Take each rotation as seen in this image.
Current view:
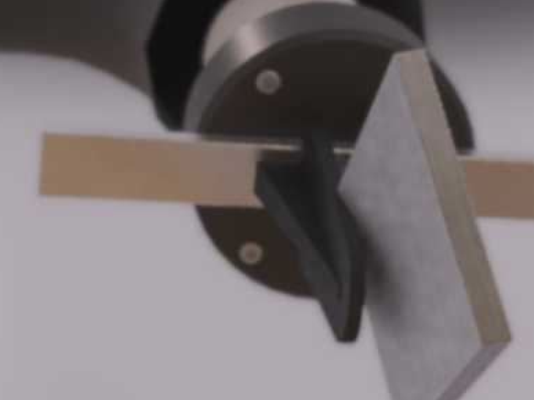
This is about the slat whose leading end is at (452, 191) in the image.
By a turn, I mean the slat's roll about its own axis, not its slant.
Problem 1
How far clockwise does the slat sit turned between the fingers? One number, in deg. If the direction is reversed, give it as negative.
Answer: -14
